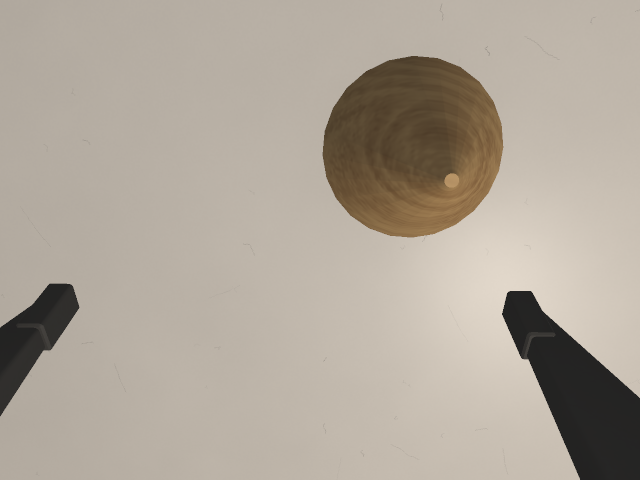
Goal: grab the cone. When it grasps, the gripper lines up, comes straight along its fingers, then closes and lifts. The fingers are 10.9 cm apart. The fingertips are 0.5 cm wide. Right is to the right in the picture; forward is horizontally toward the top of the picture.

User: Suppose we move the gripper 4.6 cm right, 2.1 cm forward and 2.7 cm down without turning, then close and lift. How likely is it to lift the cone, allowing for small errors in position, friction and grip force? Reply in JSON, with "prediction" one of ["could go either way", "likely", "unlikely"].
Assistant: {"prediction": "unlikely"}

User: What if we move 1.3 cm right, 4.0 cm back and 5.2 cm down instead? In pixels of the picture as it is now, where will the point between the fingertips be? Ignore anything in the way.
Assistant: (337, 345)

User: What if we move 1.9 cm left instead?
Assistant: (213, 298)

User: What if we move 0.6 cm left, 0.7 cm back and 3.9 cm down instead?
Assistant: (280, 272)

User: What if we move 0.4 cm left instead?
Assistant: (273, 299)
